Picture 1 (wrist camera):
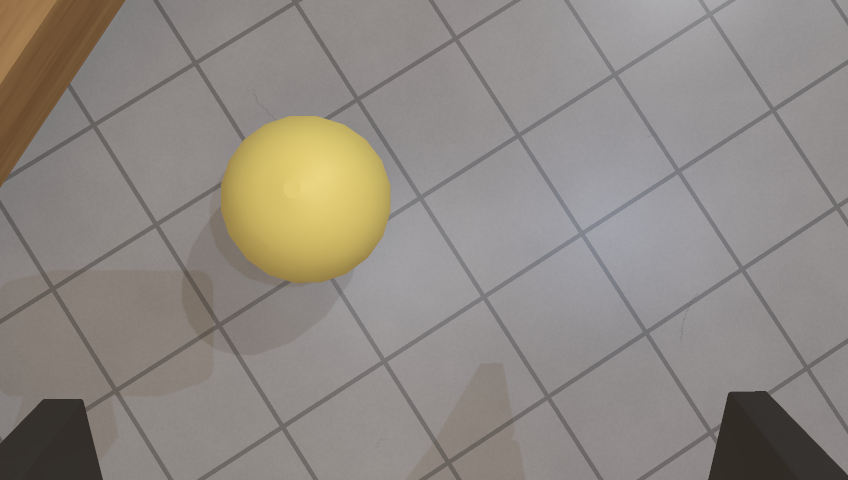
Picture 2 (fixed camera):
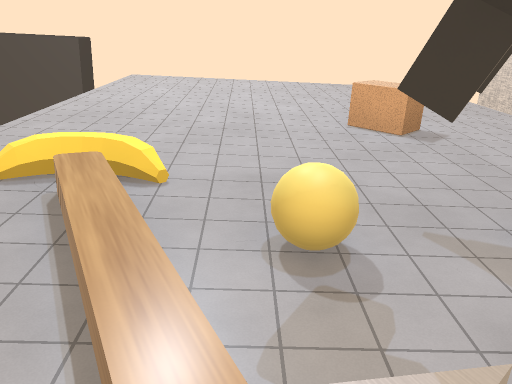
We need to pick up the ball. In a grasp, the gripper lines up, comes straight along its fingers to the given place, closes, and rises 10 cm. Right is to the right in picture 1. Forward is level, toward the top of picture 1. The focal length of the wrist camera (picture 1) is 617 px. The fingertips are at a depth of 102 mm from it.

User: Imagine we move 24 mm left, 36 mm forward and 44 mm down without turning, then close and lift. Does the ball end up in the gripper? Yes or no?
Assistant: No
